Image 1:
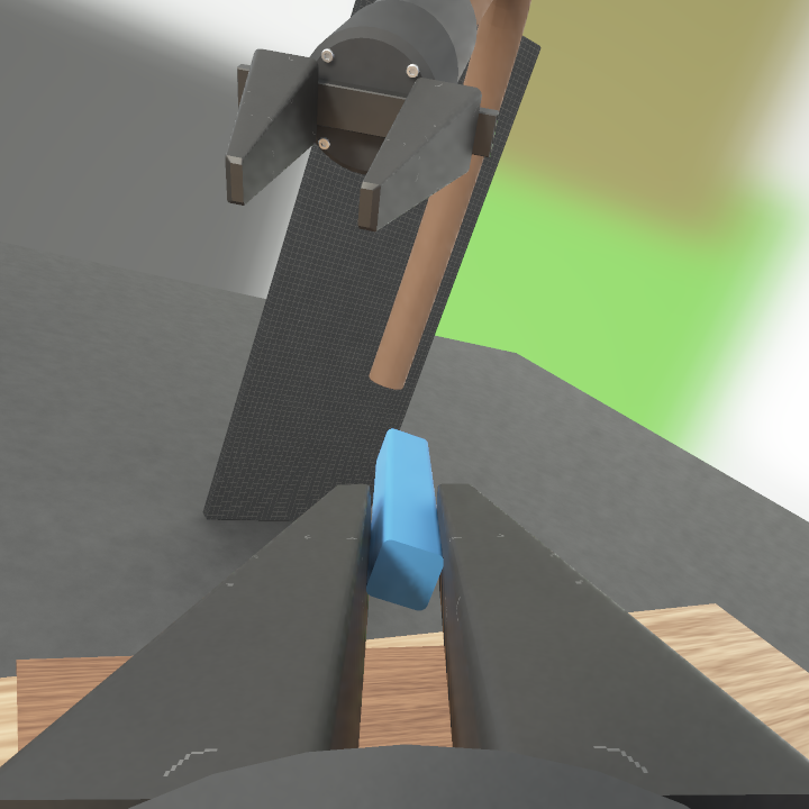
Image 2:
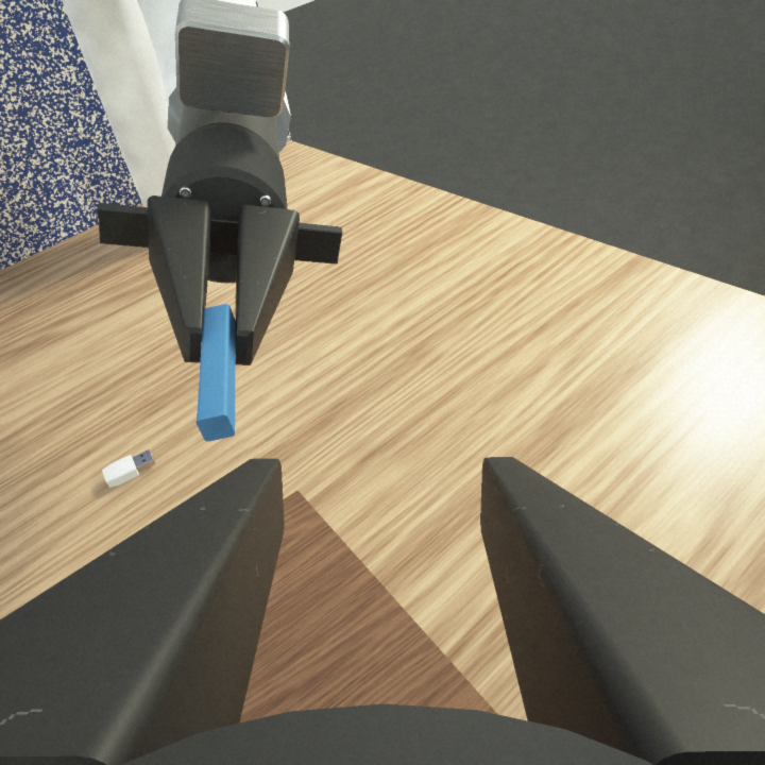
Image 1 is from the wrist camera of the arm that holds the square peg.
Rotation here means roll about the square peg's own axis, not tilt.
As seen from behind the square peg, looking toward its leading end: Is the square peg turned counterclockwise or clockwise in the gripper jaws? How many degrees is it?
Clockwise, 20°
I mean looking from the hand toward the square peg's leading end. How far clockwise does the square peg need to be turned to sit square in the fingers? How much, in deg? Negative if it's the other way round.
-20
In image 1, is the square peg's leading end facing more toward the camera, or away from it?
Away
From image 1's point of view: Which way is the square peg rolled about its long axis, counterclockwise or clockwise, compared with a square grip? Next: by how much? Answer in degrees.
Clockwise, 20°
